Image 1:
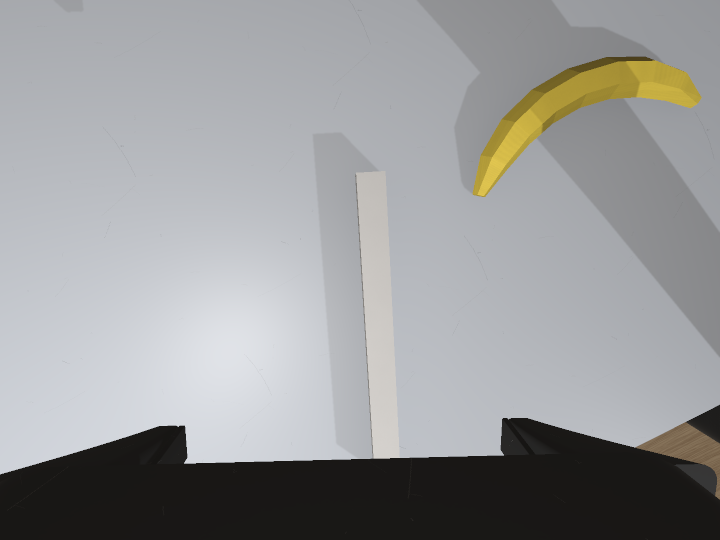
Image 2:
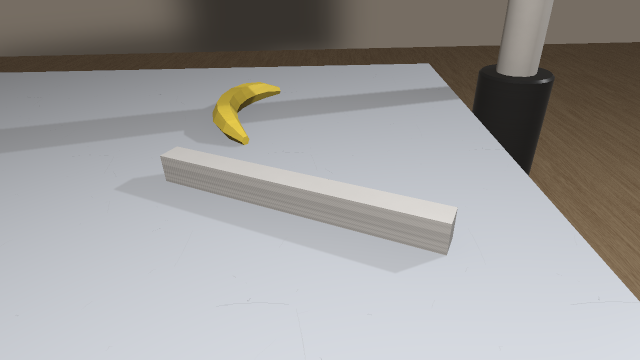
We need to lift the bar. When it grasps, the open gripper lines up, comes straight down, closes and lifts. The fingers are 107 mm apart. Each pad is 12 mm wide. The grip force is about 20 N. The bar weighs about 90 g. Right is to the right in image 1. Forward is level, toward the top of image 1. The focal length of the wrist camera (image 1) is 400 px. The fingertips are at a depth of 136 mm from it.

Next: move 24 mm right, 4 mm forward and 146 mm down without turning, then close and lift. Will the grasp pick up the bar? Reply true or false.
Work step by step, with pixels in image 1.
Open fingertips: (303, 314) and (455, 312)
Their height above the table: 15 mm
Way in: clear.
The fingers overlap it by 8 mm from their tips.
Width at the pads: 19 mm
Once gripped, the pads press on it head-on.
Weight: about 90 g
Center of mass: (378, 334), 17 mm horizontally from the middle of where it's gripped
The pads can hold that.
Answer: true

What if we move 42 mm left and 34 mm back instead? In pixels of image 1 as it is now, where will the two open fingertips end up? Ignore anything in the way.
(68, 534) and (378, 524)

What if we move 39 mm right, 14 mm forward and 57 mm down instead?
(314, 343) and (535, 339)

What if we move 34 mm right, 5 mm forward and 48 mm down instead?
(303, 367) and (533, 363)

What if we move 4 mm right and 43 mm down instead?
(234, 384) and (473, 380)
